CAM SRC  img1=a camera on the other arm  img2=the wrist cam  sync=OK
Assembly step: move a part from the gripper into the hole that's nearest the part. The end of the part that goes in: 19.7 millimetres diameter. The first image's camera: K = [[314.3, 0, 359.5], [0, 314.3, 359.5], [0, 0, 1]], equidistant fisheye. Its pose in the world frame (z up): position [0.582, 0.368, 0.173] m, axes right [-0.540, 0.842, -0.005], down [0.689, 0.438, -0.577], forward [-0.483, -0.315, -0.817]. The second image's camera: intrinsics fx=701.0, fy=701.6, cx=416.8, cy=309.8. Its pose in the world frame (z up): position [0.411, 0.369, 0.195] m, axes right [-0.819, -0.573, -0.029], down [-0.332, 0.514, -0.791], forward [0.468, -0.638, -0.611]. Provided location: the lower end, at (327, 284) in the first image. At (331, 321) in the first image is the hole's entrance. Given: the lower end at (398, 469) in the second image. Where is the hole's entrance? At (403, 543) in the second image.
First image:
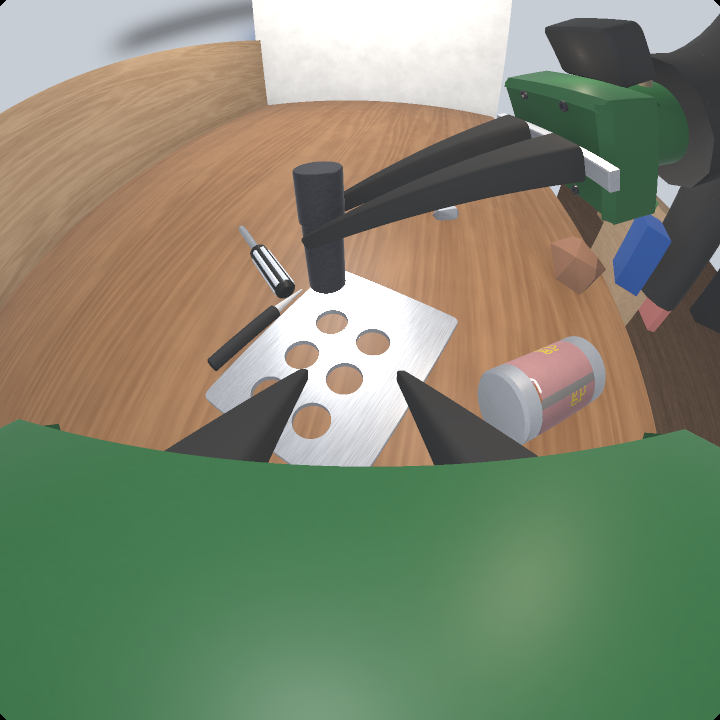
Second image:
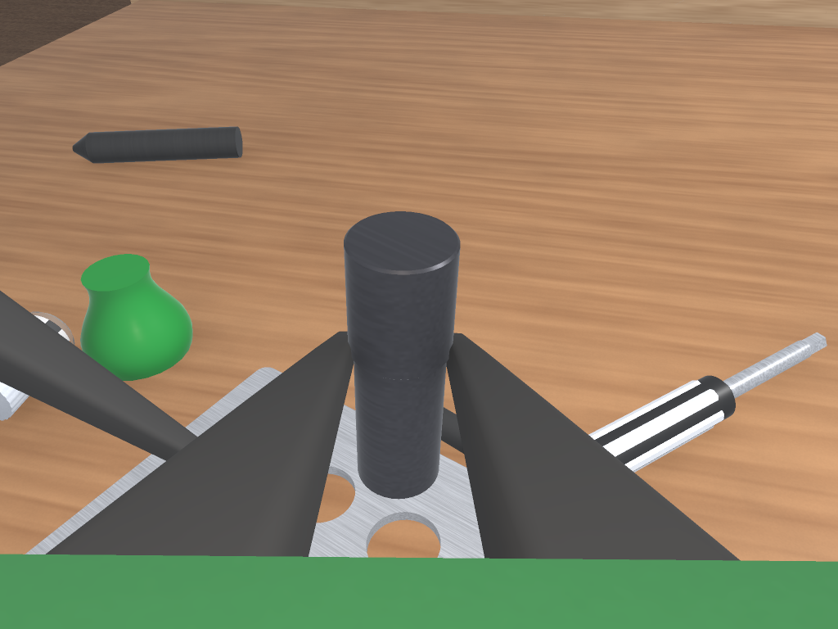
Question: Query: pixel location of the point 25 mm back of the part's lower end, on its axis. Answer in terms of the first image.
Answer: (324, 244)
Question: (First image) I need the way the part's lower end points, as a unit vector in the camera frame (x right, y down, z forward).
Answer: [0.01, 0.62, 0.78]
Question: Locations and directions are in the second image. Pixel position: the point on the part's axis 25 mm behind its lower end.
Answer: (399, 395)
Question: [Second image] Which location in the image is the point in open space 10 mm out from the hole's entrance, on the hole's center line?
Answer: (401, 520)
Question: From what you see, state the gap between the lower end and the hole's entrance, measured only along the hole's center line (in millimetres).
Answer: 30.6
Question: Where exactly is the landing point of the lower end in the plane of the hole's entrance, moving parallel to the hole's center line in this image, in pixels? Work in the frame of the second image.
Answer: (403, 543)
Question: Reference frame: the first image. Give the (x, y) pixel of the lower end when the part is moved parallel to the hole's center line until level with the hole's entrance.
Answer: (331, 321)
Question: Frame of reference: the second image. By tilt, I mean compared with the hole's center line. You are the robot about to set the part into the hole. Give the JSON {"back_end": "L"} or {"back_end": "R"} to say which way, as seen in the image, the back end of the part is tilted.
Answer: {"back_end": "R"}
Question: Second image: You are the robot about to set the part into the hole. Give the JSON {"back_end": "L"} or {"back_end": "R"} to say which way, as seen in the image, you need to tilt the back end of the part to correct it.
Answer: {"back_end": "L"}
